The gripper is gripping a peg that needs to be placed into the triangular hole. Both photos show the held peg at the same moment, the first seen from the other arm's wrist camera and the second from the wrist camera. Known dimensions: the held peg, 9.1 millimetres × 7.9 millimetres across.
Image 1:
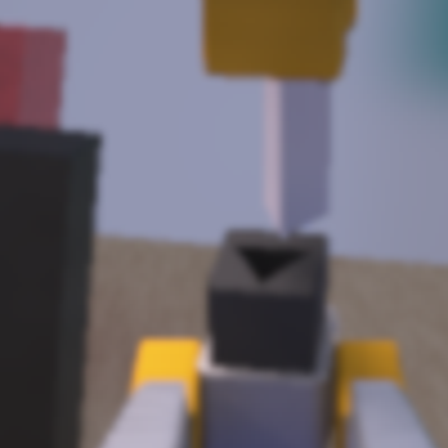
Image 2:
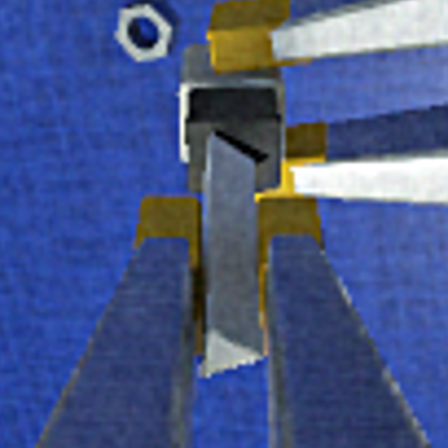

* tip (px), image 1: (292, 221)
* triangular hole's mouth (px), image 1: (269, 258)
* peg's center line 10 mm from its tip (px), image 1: (291, 154)
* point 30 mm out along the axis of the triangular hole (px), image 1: (266, 50)
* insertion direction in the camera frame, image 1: [0.01, 0.91, 0.41]
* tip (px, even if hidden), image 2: (222, 156)
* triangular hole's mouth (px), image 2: (233, 157)
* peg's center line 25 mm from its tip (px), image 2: (222, 234)
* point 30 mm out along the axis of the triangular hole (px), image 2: (235, 250)
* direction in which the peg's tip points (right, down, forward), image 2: [-0.03, -0.34, 0.94]
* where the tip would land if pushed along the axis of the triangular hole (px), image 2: (222, 142)
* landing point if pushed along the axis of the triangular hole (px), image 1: (292, 253)

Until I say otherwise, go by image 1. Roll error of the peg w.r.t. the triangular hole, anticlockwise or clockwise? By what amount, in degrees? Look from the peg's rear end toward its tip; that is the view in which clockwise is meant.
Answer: clockwise, 8°

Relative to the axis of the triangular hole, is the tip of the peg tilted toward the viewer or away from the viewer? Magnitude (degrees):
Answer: 0°

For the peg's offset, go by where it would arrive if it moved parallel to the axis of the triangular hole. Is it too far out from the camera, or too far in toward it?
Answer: Too far out from the camera, 1.3 mm.

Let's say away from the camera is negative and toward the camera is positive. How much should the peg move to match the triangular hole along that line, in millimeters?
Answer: +1.3 mm
